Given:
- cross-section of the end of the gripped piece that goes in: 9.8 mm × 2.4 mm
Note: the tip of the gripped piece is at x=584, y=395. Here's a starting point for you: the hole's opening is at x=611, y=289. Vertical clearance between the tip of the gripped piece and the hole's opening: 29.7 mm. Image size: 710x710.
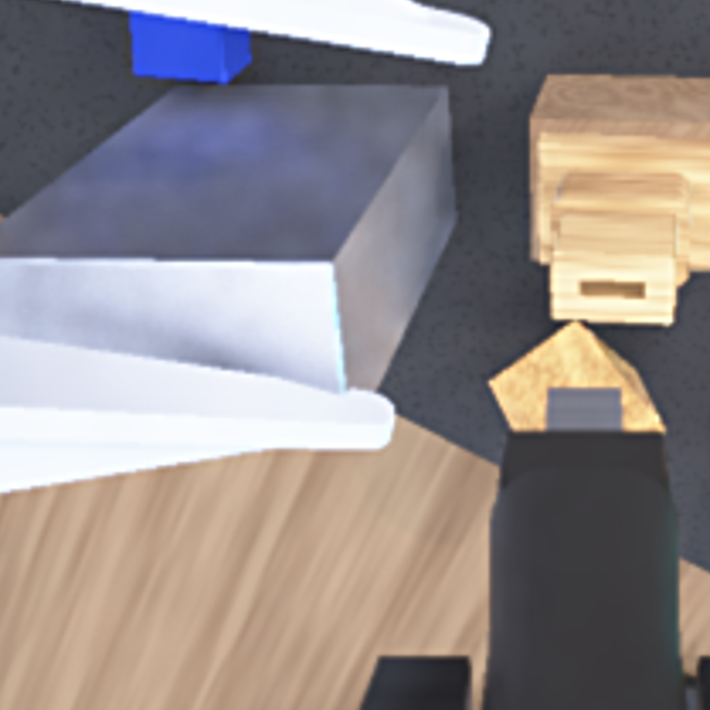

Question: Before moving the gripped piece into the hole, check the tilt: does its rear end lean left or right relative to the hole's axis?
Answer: Right
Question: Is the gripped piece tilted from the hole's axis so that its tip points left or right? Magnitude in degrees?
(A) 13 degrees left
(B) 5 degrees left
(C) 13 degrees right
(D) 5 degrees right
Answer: B
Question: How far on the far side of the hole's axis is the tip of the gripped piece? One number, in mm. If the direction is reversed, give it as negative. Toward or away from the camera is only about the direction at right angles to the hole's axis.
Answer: 0.8
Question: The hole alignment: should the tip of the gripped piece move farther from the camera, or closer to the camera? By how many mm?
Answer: 0.8 mm closer
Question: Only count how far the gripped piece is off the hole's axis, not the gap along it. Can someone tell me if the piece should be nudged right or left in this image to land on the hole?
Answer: It should be nudged right.
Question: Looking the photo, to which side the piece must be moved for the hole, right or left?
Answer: Right
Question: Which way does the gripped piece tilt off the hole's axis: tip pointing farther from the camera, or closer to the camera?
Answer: Farther
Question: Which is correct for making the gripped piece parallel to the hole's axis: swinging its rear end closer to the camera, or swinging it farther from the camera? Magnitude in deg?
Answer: 4 degrees farther
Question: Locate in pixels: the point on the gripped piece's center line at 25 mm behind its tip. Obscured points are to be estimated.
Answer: x=584, y=502
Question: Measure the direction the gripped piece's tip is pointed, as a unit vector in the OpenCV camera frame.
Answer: [0.00, -0.30, 0.95]
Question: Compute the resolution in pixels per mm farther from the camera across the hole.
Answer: 5.8
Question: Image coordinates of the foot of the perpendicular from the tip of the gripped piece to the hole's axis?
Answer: x=594, y=392
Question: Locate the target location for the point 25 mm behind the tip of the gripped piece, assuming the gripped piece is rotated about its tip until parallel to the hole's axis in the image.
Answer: x=562, y=512
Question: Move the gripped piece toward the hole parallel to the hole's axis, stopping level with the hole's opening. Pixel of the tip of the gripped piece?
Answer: x=603, y=292
